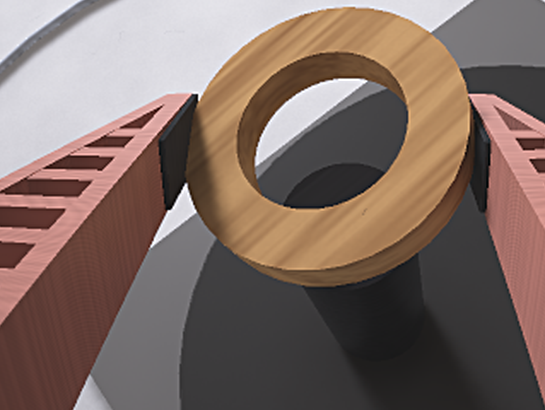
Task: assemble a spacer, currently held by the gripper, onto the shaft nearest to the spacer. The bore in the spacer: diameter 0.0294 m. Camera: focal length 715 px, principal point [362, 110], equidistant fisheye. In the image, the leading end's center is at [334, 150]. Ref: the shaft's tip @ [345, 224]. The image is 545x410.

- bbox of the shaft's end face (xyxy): [277, 163, 414, 289]
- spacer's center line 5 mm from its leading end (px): [325, 136]
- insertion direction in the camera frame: [0.11, 0.52, 0.85]
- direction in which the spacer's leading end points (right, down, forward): [0.25, 0.51, 0.83]
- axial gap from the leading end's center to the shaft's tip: 9 mm
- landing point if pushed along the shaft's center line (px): [341, 173]
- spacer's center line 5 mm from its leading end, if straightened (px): [330, 135]
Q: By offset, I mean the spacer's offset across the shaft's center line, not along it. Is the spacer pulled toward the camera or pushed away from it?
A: pushed
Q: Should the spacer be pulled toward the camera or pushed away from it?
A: pulled
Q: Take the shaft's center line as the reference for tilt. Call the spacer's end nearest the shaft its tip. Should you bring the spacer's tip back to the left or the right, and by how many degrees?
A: The left, 8°
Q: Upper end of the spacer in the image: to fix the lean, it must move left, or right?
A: right
